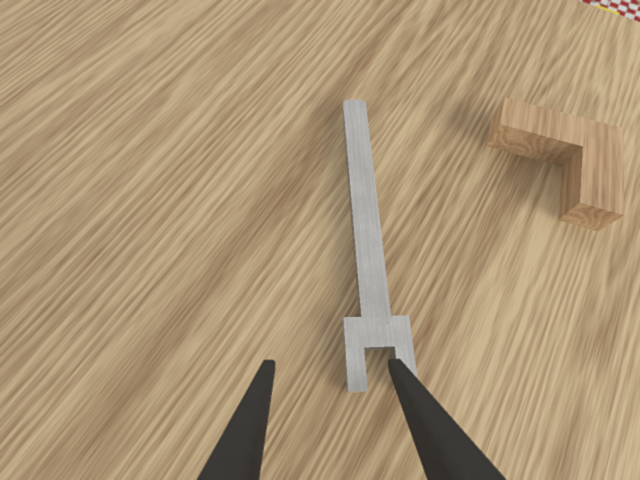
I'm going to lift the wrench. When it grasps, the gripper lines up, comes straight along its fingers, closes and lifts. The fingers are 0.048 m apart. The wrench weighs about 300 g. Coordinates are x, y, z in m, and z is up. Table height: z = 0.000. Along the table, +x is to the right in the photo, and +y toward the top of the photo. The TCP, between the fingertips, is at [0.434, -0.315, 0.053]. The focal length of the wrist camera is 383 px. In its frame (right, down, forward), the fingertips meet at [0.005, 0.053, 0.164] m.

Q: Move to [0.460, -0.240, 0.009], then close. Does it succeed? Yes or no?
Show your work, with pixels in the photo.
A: Open fingertips: [329, 247] and [407, 247]
Their height above the table: 0.009 m
Way in: clear.
The fingers overlap it by 0.003 m from their tips.
Width at the pads: 0.016 m
Once gripped, the pads press on it head-on.
Weight: about 300 g
Center of mass: [366, 235]
The pads can hold that.
Answer: Yes

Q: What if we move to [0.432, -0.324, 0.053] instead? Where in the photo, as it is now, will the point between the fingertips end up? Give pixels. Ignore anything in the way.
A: [328, 385]

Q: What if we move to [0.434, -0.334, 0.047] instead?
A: [331, 412]

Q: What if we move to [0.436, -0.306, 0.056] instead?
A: [337, 340]

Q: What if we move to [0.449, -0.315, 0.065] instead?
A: [370, 360]

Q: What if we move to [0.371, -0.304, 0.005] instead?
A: [211, 354]

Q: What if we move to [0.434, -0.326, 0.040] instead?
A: [330, 395]

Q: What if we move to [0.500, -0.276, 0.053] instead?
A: [468, 278]
